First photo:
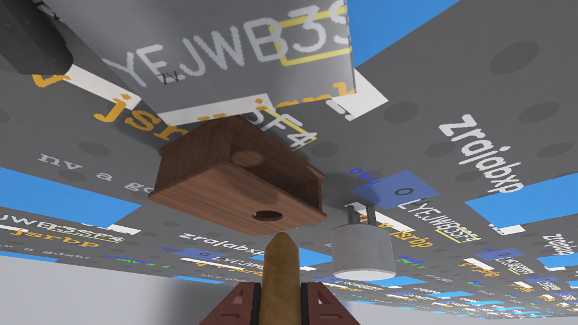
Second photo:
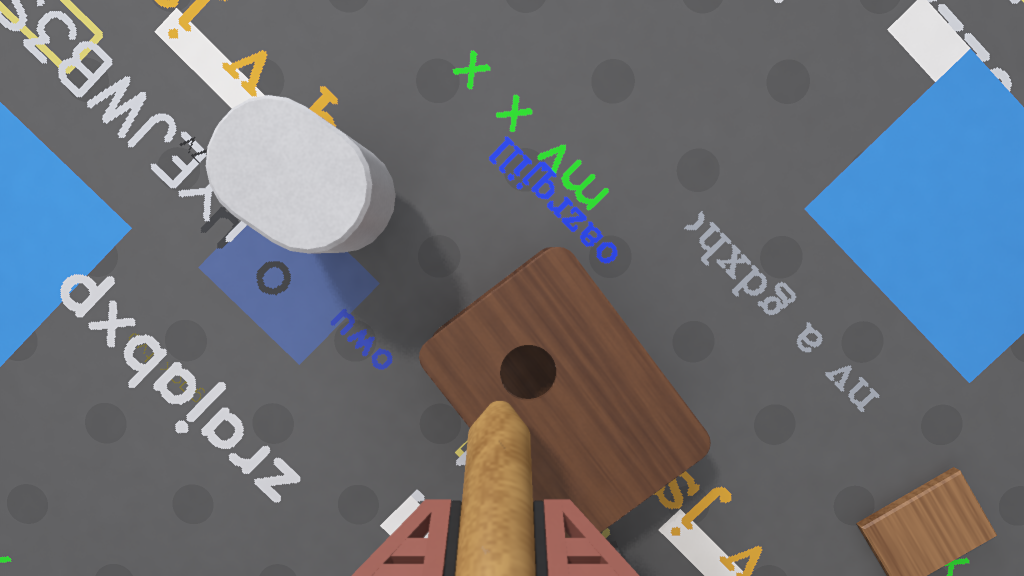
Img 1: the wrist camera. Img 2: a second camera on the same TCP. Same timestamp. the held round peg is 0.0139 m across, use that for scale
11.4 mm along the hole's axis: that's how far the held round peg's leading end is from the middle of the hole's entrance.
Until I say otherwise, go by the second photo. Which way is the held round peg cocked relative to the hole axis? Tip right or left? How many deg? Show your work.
Tip at [499, 409]
30 mm back along its center line: [496, 524]
If it were straight, that would be at [496, 459]
The difference has a component of 0.1 px left
At about 5.41 px/mm, that's 0.1 / 5.41 = 0.0 mm
Its rear end leans asin(0.0 / 30) = 0° that way
Answer: 0°

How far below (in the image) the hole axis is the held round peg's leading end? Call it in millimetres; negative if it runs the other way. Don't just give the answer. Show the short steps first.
Tip at [499, 409], hole at [528, 372]
Gap along the axis ≈ 11.4 mm
Pushed straight in, it lands at [500, 396]
Its miss has a component of 23.7 px down in the image
Scale that way ≈ 3.83 px/mm
Offset = 23.7 / 3.83 = 6.2 mm
Answer: 6.2

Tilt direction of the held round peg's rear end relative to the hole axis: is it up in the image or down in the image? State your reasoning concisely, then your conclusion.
Tip at [499, 409]
30 mm back along its center line: [496, 524]
If it were straight, that would be at [496, 459]
The difference has a component of 73.5 px down in the image
At about 5.24 px/mm, that's 73.5 / 5.24 = 14.0 mm
Its rear end leans asin(14.0 / 30) = 28° that way, so its tip points up in the image
Answer: Down

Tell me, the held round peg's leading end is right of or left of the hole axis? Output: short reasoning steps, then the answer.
Tip at [499, 409], hole at [528, 372]
Gap along the axis ≈ 11.4 mm
Pushed straight in, it lands at [500, 396]
Its miss has a component of 27.5 px left
Scale that way ≈ 3.9 px/mm
Offset = 27.5 / 3.9 = 7.1 mm
Answer: Left
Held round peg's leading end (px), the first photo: [282, 236]
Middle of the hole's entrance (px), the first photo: [267, 216]
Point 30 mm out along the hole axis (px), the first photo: [264, 285]
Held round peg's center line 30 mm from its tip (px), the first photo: [280, 301]
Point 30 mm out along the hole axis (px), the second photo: [533, 407]
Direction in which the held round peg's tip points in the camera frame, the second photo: [0.00, -0.53, 0.85]
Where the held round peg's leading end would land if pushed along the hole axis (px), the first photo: [282, 211]

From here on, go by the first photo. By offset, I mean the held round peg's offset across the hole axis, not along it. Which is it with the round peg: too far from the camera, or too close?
Too close to the camera, 6.5 mm.

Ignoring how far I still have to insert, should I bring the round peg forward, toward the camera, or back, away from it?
I should bring it back.
